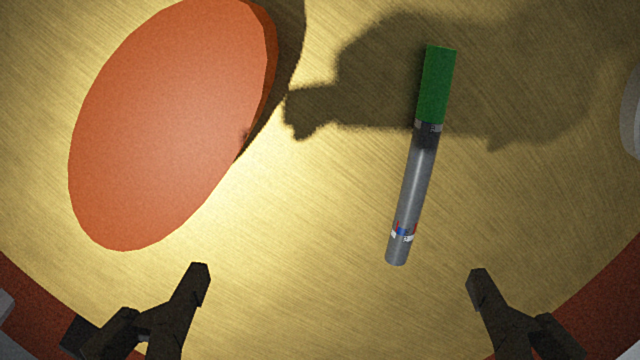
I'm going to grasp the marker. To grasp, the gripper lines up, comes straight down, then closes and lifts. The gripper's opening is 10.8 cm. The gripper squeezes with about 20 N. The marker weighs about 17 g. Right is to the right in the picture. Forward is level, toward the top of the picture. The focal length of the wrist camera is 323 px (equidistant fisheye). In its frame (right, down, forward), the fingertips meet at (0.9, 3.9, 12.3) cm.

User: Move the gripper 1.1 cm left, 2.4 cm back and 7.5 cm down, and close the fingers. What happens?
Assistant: A finger hits the marker on the way in.

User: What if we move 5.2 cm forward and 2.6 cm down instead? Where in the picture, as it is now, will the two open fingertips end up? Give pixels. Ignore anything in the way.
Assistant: (207, 126) and (473, 137)

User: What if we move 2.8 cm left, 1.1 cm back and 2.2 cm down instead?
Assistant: (174, 253) and (393, 264)

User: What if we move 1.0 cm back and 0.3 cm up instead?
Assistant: (212, 292) and (463, 297)

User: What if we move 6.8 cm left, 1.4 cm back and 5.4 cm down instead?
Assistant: (139, 217) and (312, 228)

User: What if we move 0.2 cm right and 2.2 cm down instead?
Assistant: (227, 238) and (456, 244)

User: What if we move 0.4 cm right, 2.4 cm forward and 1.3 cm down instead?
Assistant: (215, 206) and (479, 213)

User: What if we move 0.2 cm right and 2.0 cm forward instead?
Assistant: (204, 233) and (485, 240)

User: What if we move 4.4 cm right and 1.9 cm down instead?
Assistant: (316, 245) and (528, 243)
